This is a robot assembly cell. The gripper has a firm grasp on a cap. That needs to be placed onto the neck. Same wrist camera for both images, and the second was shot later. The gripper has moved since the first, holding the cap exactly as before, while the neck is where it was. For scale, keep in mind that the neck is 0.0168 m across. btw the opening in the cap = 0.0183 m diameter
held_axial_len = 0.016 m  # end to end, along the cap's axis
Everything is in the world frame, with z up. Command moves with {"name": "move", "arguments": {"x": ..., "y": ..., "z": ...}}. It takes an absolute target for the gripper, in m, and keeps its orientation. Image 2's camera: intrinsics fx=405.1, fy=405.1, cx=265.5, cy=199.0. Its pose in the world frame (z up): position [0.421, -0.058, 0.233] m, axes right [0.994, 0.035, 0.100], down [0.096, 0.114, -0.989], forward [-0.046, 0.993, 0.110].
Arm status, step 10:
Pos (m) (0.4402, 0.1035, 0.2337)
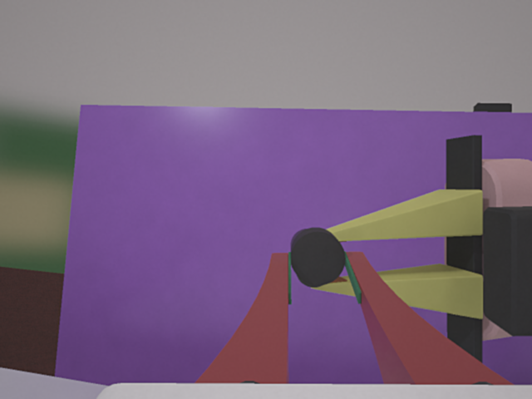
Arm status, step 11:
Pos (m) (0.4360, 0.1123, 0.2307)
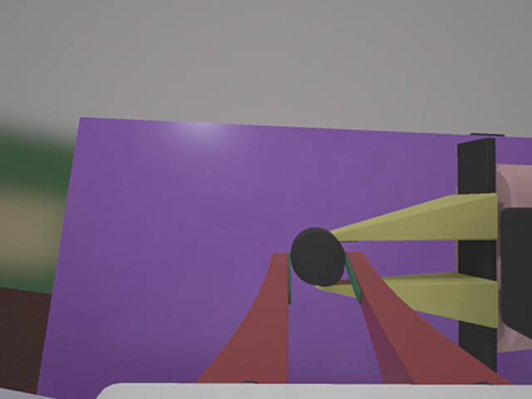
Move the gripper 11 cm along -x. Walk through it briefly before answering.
Now at (0.4360, 0.1123, 0.2307)
Move by (-0.1100, 0.0000, 0.0000)
x: 0.4360 - 0.1100 = 0.3260
y: 0.1123 + 0.0000 = 0.1123
z: 0.2307 + 0.0000 = 0.2307
Answer: {"name": "move", "arguments": {"x": 0.3260, "y": 0.1123, "z": 0.2307}}
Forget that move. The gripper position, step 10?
(0.4402, 0.1035, 0.2337)
